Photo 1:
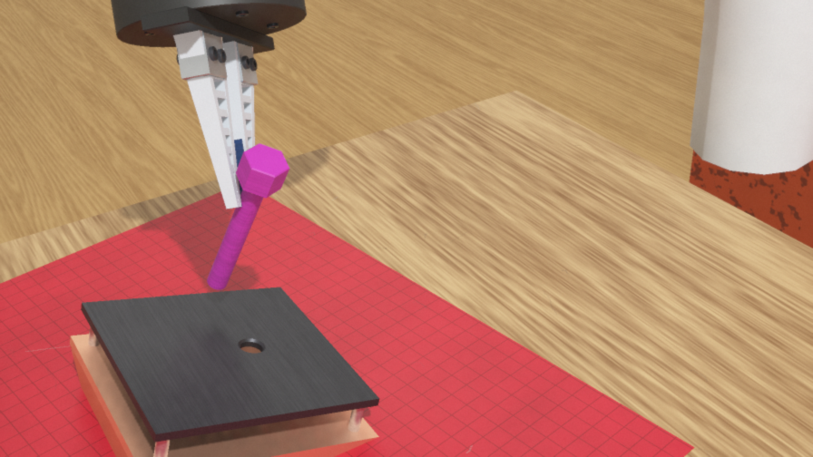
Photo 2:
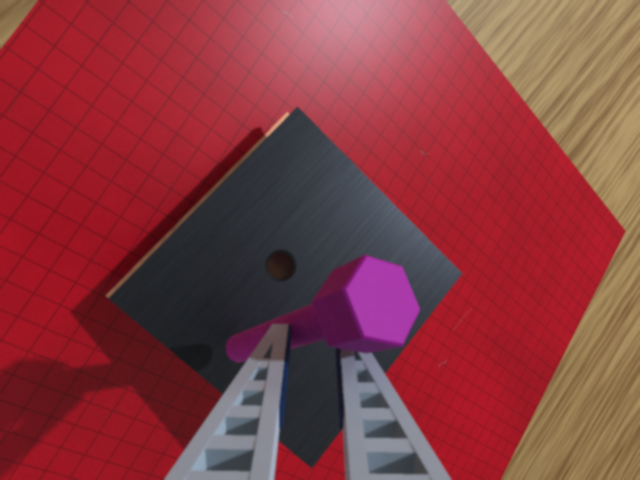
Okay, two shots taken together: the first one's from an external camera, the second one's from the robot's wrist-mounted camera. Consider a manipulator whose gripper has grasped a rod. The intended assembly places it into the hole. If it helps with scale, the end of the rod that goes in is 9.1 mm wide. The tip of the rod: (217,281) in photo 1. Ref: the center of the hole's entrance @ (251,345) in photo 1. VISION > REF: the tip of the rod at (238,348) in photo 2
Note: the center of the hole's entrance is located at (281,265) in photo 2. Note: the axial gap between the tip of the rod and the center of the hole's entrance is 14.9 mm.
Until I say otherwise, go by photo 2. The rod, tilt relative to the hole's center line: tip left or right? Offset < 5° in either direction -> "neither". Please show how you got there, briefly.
Tip at (238,348)
50 mm back along its center line: (315,322)
If it were straight, that would be at (262,387)
The difference has a component of 56.2 px right
At about 4.21 px/mm, that's 56.2 / 4.21 = 13.3 mm
Its rear end leans asin(13.3 / 50) = 15° that way, so its tip points left
Answer: Left

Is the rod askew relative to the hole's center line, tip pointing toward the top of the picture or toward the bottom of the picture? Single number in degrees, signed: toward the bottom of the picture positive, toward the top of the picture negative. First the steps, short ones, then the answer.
Tip at (238,348)
50 mm back along its center line: (315,322)
If it were straight, that would be at (262,387)
The difference has a component of 58.6 px toward the top of the picture
At about 4.35 px/mm, that's 58.6 / 4.35 = 13.5 mm
Its rear end leans asin(13.5 / 50) = 16° that way, so its tip points toward the bottom of the picture
Answer: 16

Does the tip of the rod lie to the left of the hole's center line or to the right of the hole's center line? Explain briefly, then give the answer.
Tip at (238,348), hole at (281,265)
Gap along the axis ≈ 14.9 mm
Pushed straight in, it lands at (234,340)
Its miss has a component of 46.0 px left
Scale that way ≈ 2.73 px/mm
Offset = 46.0 / 2.73 = 16.8 mm
Answer: Left

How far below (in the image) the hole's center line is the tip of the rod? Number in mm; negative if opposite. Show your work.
Tip at (238,348), hole at (281,265)
Gap along the axis ≈ 14.9 mm
Pushed straight in, it lands at (234,340)
Its miss has a component of 74.2 px toward the bottom of the picture
Scale that way ≈ 2.75 px/mm
Offset = 74.2 / 2.75 = 27.0 mm
Answer: 27.0
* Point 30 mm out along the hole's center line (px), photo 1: (262,284)
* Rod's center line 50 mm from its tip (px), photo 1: (248,205)
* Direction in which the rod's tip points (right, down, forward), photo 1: [-0.38, 0.67, 0.64]
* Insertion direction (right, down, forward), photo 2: [-0.28, 0.05, 0.96]
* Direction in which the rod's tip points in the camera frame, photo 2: [-0.51, 0.31, 0.80]
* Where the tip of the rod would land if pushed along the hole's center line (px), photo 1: (212,310)
